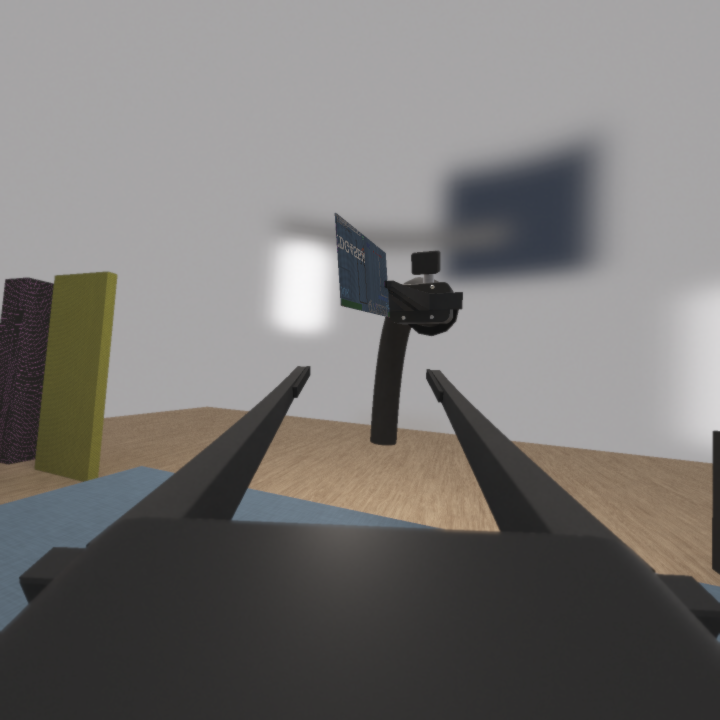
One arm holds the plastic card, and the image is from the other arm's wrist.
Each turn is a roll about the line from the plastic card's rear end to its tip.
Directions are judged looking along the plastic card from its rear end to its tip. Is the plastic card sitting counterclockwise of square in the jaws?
No
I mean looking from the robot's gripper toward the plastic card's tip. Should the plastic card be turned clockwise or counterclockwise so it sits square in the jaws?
Counterclockwise
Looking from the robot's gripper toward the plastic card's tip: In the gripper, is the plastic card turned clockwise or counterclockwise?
Clockwise
